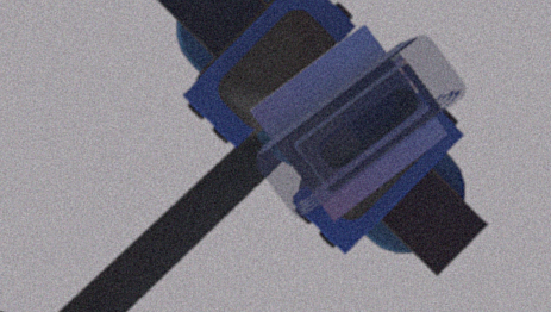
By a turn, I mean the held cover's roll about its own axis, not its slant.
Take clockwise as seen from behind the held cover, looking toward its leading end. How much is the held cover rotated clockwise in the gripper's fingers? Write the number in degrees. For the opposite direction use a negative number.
-8
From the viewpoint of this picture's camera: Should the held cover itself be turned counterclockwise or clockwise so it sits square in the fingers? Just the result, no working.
counterclockwise
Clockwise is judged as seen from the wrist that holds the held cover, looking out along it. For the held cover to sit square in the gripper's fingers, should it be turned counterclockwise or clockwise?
clockwise
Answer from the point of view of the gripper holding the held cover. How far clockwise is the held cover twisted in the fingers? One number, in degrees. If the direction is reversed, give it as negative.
-8
